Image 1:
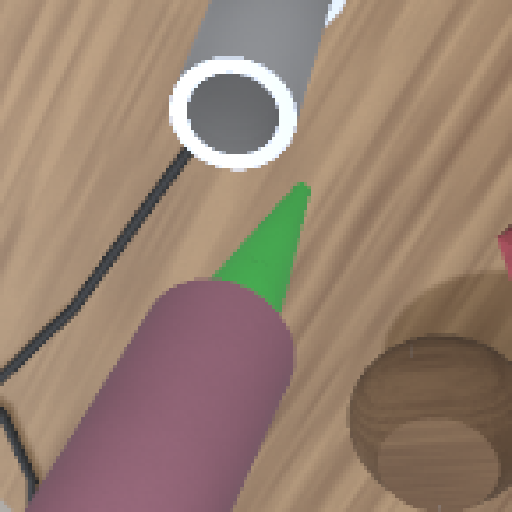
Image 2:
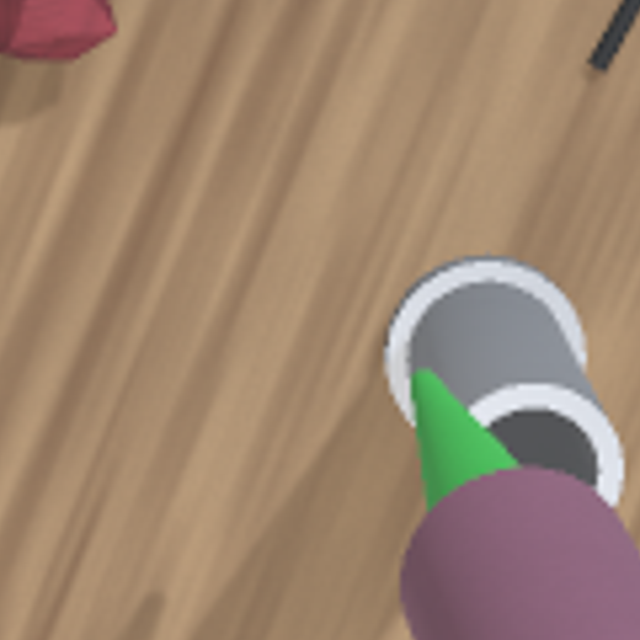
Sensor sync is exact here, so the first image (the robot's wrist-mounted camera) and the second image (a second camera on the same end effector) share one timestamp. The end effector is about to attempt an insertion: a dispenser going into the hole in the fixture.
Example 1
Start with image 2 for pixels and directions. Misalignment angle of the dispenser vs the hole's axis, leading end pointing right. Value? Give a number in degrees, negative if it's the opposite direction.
-3
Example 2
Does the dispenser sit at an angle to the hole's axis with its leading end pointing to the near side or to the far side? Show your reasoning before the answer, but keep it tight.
Leading end at (422, 382)
50 mm back along its center line: (534, 611)
If it were straight, that would be at (472, 551)
The difference has a component of 79.3 px to the far side
At about 13.27 px/mm, that's 79.3 / 13.27 = 6.0 mm
Its back end leans asin(6.0 / 50) = 7° that way, so its leading end points to the near side
Answer: Near side
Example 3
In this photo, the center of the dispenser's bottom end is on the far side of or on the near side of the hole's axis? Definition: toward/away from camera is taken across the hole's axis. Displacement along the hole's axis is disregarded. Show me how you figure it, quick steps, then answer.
Image 2: leading end at (422, 382), hole at (531, 472)
Image 1: leading end at (301, 190), hole at (232, 114)
Let g be the gap along the axis, d the offset away from image 2's camera, and s the offset to the right in image 2
s ≈ -6.4 mm
In image 2 it looks -10.9 mm out along the axis: 0.29 g + 0.96 d + 0.04 s = -10.9
In image 1 it looks 6.5 mm out along the axis: 0.49 g - 0.74 d + 0.47 s = 6.5
Solving: g = 1.8 mm, d = -11.6 mm
Answer: Near side
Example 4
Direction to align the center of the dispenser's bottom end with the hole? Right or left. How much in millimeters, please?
6.4 mm right
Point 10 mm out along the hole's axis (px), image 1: (219, 151)
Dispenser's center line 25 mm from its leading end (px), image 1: (256, 275)
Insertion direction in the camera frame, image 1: [0.22, -0.52, 0.83]
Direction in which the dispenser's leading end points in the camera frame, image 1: [0.30, -0.42, 0.86]
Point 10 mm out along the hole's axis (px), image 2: (544, 504)
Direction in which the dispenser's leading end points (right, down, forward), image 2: [-0.29, -0.31, 0.90]
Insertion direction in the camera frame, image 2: [-0.21, -0.22, 0.95]
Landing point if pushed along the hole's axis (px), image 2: (420, 376)
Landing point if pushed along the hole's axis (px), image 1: (303, 183)
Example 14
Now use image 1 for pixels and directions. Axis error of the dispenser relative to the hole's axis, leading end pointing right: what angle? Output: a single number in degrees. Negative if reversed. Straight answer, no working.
6
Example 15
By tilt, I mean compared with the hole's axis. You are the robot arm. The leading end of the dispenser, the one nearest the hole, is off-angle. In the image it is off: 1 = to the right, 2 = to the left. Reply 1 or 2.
1
